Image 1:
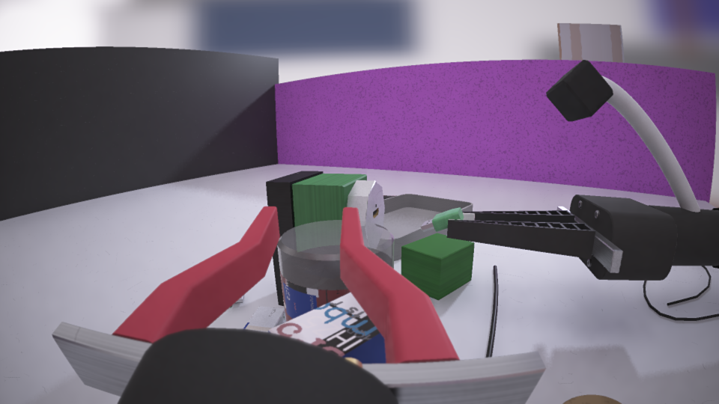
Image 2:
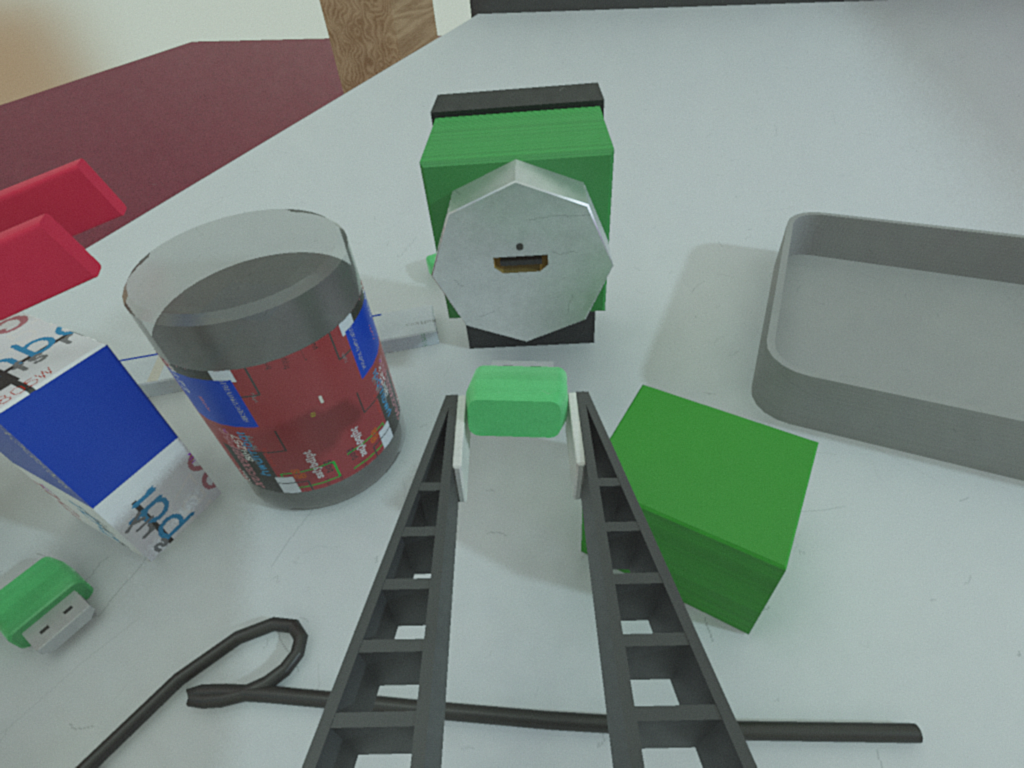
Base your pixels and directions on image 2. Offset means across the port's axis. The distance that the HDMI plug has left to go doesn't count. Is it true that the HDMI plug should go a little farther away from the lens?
No

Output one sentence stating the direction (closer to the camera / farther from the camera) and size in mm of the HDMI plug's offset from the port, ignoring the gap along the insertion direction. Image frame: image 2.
The HDMI plug is 8 mm farther from the camera.

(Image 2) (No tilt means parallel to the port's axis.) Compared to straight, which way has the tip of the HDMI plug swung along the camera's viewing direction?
Away from the camera

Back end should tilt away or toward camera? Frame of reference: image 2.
away

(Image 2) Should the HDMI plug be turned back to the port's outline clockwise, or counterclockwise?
counterclockwise

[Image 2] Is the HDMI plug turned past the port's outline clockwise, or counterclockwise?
clockwise

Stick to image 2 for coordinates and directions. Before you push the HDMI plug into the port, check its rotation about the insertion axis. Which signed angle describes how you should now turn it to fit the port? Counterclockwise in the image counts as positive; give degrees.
+3°

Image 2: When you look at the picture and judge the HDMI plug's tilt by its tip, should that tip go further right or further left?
The tip should go further left.

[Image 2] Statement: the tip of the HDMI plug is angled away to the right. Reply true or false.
true

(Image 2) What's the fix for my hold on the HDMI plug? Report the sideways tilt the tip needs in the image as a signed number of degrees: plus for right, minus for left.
-3°
